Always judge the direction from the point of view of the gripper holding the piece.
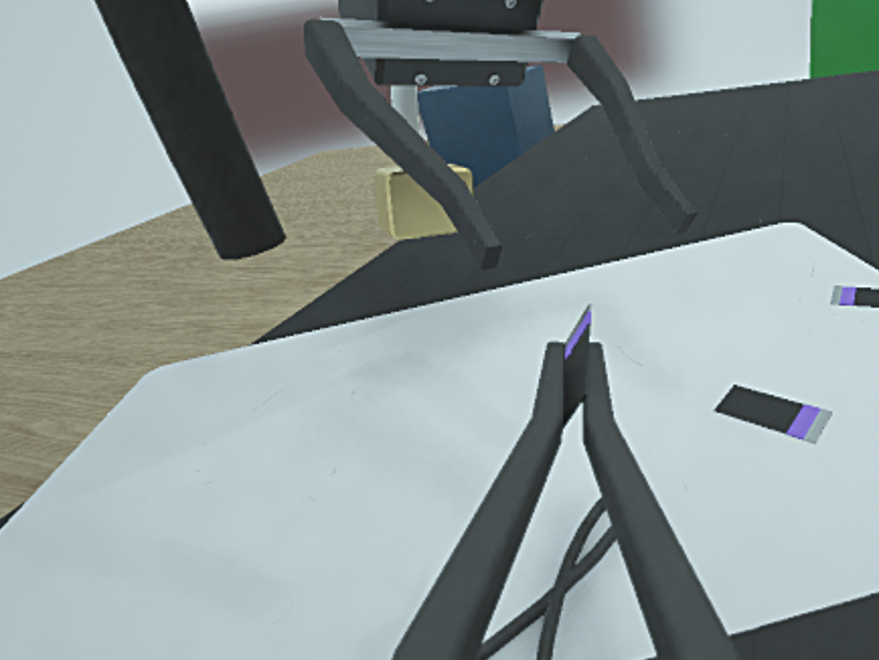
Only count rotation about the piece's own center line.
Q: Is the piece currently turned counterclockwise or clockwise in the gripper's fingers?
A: Clockwise
